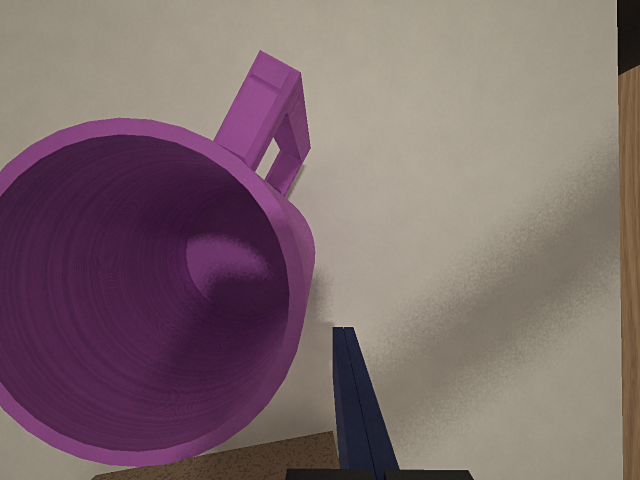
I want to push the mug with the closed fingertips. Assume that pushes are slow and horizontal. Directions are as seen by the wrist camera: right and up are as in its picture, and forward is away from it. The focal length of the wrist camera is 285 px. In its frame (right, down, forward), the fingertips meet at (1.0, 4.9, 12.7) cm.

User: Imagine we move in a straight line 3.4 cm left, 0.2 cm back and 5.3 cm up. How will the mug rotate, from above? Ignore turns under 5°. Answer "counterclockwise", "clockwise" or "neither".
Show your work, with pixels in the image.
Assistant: The push goes from (342, 349) to (265, 230).
In the image, it goes mostly up.
The center of mass is at (229, 250). Projected to the push's height, it's at (233, 249).
The push's line passes right of the center of mass.
Pushing up, right of the center of mass, turns it counterclockwise.
Answer: counterclockwise

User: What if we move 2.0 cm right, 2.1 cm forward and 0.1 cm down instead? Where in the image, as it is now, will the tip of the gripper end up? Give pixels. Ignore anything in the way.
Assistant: (377, 335)

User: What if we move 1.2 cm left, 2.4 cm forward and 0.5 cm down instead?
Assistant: (315, 340)

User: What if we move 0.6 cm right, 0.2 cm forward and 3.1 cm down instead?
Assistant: (356, 416)

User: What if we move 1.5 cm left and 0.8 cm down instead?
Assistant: (308, 365)

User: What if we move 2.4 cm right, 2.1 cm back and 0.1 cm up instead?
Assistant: (412, 366)

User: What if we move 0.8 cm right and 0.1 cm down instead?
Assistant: (361, 351)
